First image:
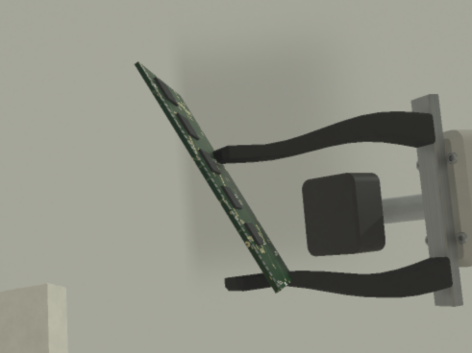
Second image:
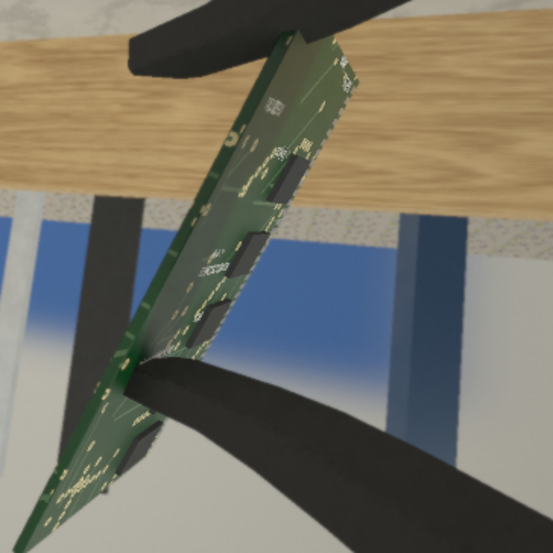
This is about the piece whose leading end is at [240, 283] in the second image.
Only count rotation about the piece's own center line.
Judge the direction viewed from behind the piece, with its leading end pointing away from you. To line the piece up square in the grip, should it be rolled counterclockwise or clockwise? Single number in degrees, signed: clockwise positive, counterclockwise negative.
-26
